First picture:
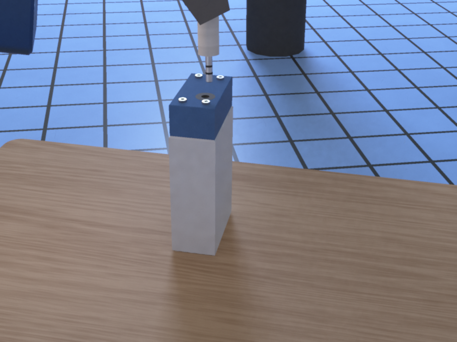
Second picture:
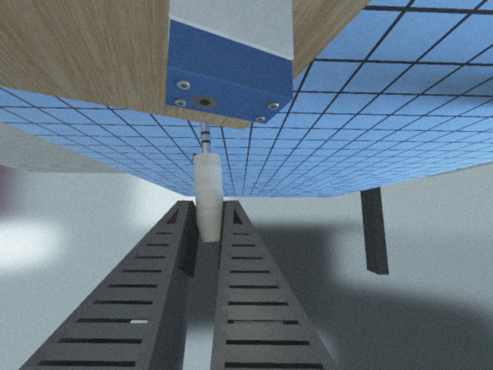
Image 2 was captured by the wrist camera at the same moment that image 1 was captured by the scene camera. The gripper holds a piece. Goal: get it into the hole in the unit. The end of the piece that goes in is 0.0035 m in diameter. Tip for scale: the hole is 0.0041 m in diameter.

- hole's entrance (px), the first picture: (205, 96)
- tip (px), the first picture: (209, 82)
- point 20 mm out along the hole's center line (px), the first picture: (205, 58)
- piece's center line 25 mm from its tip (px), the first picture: (208, 31)
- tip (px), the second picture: (204, 123)
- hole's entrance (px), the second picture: (204, 102)
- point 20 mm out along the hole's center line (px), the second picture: (202, 151)
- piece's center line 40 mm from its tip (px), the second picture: (211, 226)
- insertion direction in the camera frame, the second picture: [0.00, -0.99, 0.16]
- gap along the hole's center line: 7.6 mm
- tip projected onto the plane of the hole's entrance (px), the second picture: (205, 105)
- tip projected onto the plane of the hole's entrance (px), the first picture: (209, 96)
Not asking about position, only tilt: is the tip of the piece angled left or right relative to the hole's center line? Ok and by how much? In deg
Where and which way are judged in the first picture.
right, 1°
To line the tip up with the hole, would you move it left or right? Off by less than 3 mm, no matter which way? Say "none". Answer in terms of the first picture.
none
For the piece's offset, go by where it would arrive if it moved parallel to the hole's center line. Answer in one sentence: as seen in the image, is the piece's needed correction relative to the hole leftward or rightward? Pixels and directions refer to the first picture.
Its needed correction is leftward.
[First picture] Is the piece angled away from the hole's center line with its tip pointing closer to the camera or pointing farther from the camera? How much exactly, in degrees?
closer, 5°
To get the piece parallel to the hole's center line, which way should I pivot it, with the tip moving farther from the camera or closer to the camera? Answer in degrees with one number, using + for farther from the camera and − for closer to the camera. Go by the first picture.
5
